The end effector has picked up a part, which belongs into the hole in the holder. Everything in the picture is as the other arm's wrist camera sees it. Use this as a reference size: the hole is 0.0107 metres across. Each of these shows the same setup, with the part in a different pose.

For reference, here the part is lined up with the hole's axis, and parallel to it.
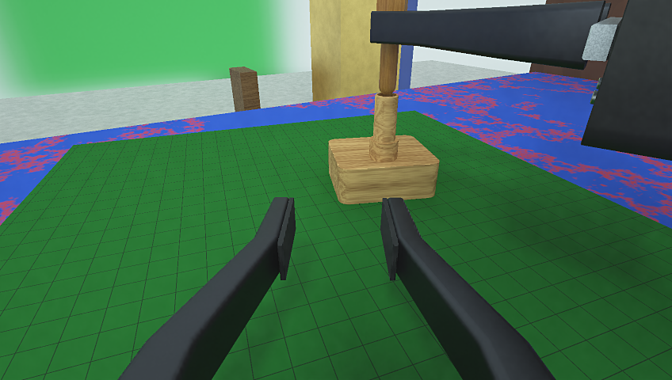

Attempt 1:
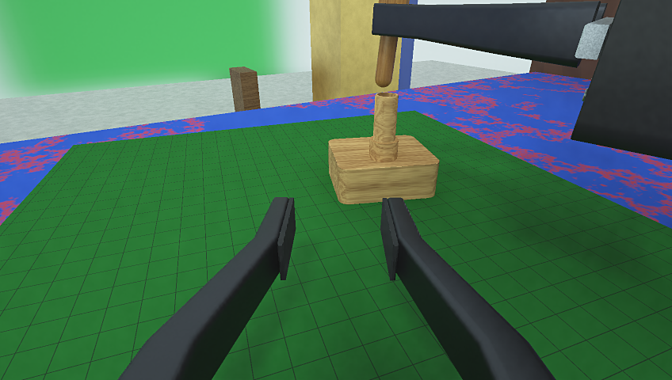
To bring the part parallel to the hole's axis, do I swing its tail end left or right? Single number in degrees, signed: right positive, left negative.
-5

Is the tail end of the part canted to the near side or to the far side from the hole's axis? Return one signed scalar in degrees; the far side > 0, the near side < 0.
4
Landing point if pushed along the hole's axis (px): (381, 93)

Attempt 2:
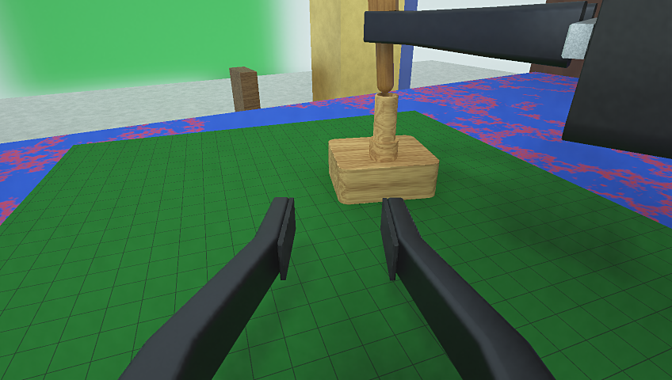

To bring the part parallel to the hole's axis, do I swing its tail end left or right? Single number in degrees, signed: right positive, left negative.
5

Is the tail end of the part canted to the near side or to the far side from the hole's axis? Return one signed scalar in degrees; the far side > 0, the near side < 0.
3
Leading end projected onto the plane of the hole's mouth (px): (385, 93)

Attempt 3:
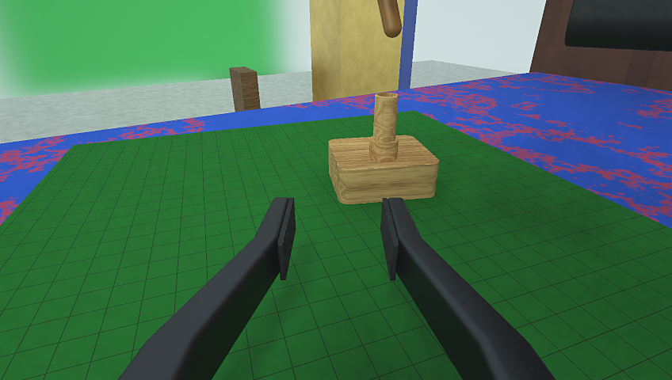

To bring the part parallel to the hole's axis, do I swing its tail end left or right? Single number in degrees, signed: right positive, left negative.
16

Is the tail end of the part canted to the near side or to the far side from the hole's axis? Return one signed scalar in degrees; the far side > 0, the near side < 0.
11
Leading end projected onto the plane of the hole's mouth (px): (390, 94)

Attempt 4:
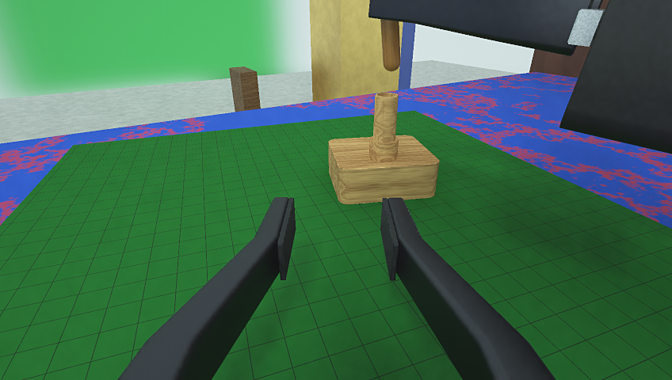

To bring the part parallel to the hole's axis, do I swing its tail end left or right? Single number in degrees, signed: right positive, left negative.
7

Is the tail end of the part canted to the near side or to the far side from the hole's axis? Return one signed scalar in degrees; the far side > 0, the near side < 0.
1
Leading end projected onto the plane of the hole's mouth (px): (390, 93)

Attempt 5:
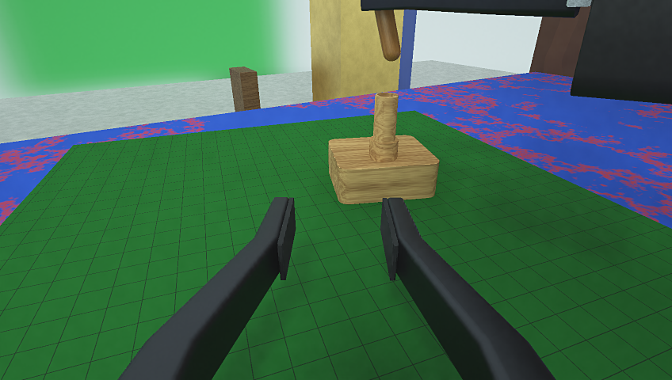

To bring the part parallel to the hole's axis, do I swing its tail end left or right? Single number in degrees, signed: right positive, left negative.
15

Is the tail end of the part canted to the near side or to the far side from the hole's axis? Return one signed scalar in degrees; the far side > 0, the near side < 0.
8
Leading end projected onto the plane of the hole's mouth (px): (391, 95)

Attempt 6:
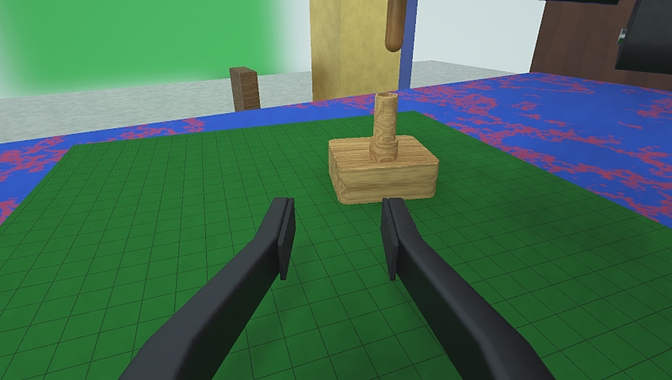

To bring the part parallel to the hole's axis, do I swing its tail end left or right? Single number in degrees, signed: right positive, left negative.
-1

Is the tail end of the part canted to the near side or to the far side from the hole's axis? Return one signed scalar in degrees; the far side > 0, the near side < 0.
2
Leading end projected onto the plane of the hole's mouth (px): (390, 95)

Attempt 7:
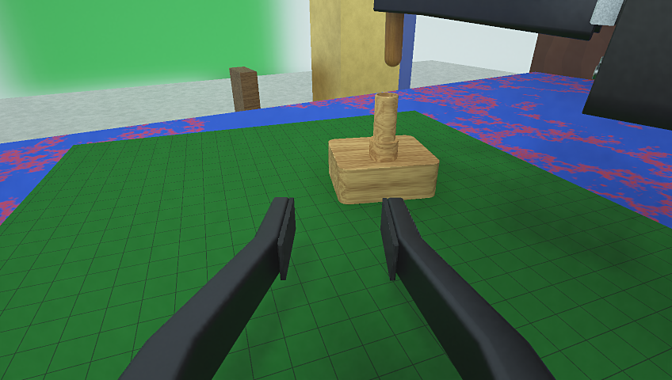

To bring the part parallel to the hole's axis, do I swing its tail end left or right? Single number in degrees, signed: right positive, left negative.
1

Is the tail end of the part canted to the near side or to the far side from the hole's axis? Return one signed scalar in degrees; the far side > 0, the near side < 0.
-2
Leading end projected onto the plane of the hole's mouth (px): (390, 93)
